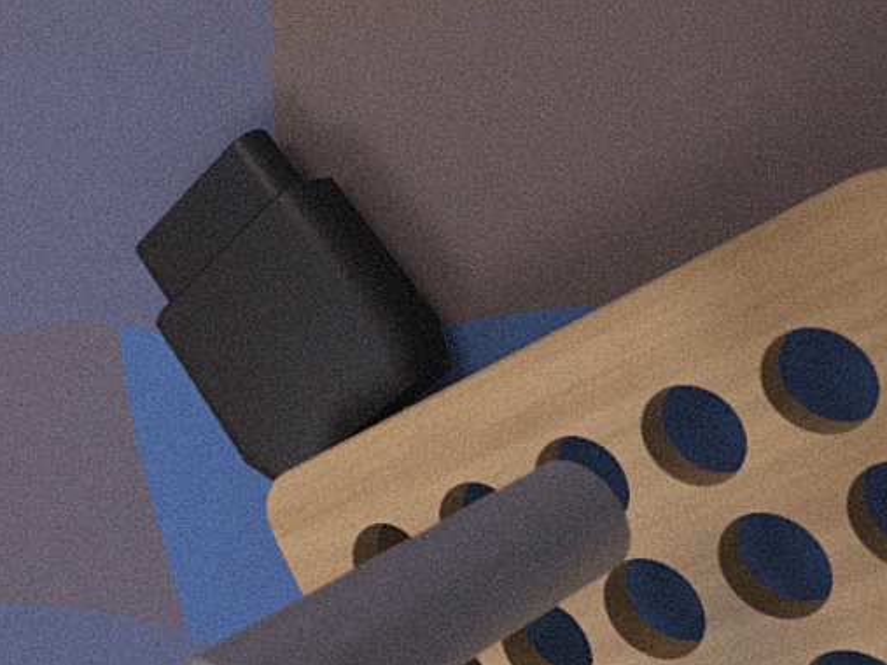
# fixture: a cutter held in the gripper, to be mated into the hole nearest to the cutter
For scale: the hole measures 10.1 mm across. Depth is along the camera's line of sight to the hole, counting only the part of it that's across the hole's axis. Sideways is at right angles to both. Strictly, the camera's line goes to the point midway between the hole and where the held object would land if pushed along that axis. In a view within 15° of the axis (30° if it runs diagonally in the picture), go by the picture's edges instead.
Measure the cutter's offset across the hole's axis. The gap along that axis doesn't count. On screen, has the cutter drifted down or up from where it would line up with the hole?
Down
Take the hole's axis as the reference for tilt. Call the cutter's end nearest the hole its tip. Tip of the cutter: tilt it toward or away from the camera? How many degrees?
Away, 18°
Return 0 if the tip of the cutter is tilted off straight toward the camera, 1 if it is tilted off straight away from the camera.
0
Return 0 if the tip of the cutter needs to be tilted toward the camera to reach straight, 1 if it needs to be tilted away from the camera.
1
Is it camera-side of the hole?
No.
